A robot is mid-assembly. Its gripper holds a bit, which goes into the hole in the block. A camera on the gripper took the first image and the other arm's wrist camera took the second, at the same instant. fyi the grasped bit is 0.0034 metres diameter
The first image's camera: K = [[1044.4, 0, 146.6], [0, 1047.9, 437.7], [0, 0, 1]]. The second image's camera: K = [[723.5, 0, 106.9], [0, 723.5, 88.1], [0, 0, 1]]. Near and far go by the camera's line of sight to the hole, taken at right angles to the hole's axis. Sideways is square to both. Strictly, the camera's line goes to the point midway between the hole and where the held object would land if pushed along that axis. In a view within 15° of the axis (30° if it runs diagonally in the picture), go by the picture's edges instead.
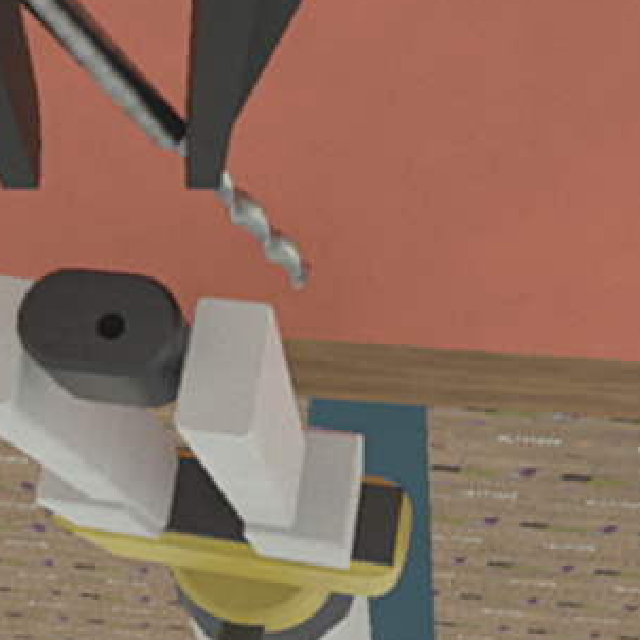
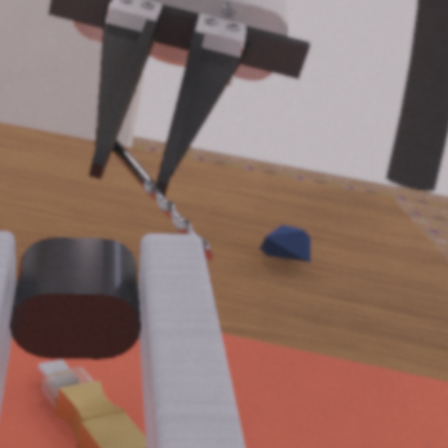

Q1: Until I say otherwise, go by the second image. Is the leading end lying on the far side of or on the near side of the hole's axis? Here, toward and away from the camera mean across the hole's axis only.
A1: Far side
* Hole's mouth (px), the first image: (111, 326)
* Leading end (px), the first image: (302, 276)
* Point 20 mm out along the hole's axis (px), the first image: (69, 266)
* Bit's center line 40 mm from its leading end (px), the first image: (118, 76)
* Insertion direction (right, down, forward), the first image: [0.20, 0.22, 0.95]
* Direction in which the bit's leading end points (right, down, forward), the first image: [0.51, 0.29, 0.81]
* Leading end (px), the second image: (209, 254)
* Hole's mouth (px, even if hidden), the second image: (90, 262)
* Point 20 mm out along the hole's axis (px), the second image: (91, 204)
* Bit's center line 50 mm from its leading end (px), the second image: (121, 152)
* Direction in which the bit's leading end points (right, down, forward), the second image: [0.35, 0.34, -0.87]
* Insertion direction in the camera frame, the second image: [0.01, 0.40, -0.92]
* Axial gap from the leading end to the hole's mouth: 10.2 mm
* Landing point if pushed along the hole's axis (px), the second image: (216, 287)
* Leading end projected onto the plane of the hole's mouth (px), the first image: (306, 306)
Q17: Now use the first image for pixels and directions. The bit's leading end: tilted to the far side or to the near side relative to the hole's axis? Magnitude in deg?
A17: Near side, 13°
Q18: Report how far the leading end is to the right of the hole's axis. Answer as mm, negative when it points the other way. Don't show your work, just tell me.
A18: +23.6
